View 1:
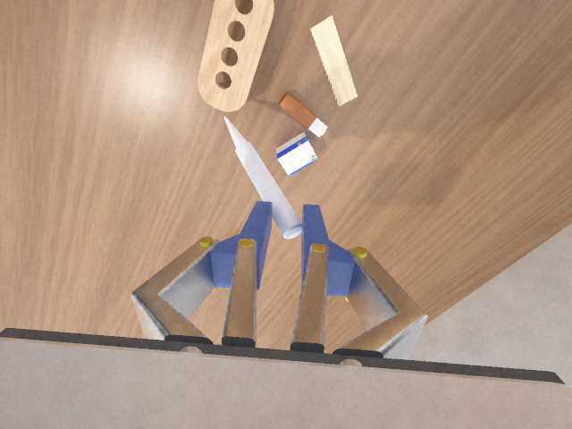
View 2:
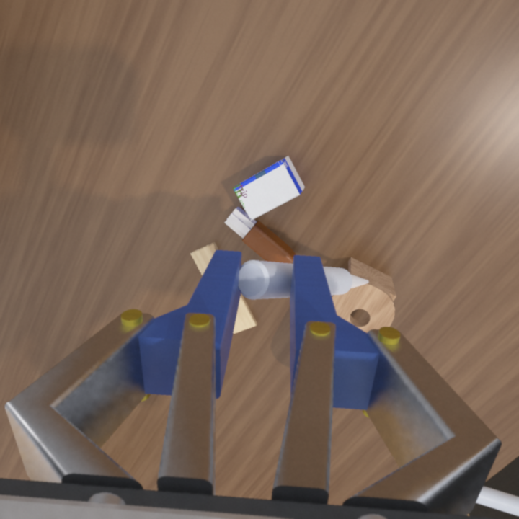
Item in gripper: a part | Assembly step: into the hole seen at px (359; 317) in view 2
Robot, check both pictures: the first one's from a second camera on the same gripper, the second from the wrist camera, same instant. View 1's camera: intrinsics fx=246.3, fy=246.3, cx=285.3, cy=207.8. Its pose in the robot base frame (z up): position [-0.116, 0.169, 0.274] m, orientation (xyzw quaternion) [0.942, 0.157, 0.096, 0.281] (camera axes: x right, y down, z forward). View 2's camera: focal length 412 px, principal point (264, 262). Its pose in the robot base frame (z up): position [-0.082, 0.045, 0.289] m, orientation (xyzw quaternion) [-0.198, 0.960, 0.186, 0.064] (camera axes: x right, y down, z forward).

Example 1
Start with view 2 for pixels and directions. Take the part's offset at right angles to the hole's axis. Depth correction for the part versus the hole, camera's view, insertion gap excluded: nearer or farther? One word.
farther

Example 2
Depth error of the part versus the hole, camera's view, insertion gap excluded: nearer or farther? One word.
nearer

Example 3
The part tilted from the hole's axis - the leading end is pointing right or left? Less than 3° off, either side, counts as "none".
right

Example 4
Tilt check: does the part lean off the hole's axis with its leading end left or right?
right

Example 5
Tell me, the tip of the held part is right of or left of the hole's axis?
right

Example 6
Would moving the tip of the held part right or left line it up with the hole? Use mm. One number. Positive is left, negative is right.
5

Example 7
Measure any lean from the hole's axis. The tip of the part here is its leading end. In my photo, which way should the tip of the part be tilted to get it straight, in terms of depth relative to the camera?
Toward the camera

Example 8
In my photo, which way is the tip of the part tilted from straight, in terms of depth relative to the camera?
Away from the camera
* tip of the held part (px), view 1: (225, 117)
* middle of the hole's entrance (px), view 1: (223, 80)
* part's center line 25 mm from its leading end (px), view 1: (237, 137)
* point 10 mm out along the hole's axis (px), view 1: (221, 82)
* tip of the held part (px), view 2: (367, 281)
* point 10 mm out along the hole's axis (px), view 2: (360, 326)
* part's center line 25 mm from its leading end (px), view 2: (349, 281)
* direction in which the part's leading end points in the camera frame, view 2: [0.53, 0.05, 0.85]
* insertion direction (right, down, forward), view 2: [0.20, -0.33, 0.92]
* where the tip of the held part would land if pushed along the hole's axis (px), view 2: (366, 278)
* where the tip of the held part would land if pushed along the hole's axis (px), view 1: (225, 115)

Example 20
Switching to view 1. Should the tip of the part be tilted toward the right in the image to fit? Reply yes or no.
yes

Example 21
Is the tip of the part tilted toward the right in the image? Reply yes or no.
no
